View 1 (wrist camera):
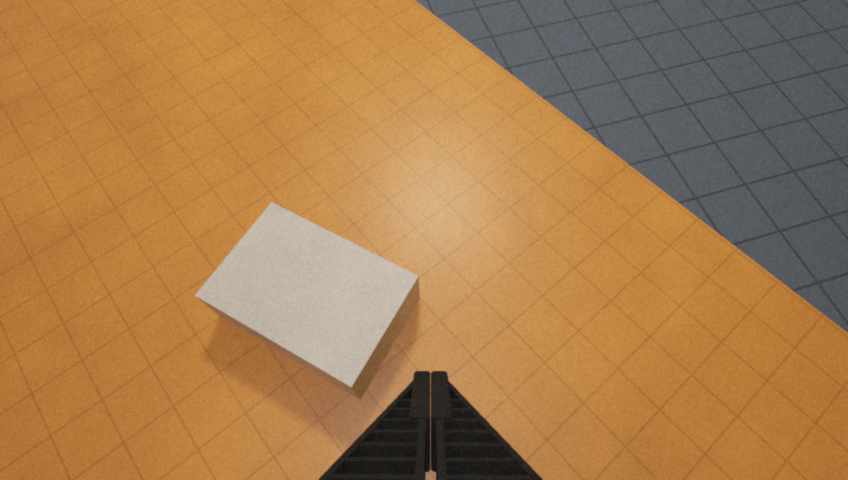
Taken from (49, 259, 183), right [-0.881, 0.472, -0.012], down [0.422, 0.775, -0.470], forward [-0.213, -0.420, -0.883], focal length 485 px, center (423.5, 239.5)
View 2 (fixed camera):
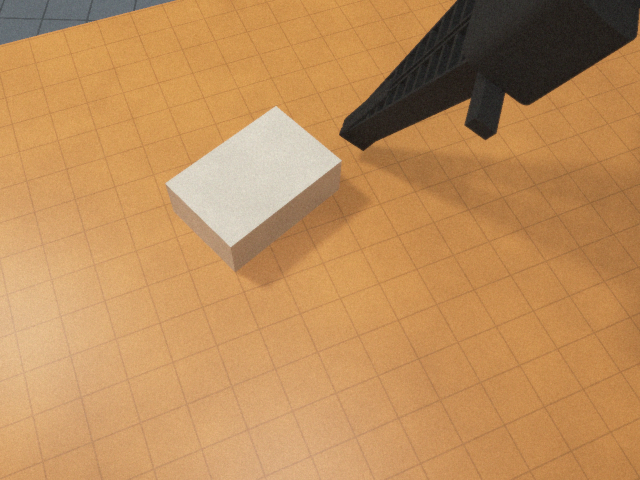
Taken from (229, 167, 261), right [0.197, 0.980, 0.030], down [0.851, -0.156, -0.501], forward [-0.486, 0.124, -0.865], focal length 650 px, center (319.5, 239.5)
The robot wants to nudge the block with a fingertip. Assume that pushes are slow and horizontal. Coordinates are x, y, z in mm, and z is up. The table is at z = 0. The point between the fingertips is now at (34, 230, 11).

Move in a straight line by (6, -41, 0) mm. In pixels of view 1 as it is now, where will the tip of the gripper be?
(365, 300)

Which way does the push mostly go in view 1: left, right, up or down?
up

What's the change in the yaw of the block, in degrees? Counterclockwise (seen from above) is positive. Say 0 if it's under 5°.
15

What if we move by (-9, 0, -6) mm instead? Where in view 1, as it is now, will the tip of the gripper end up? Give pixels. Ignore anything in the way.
(453, 383)
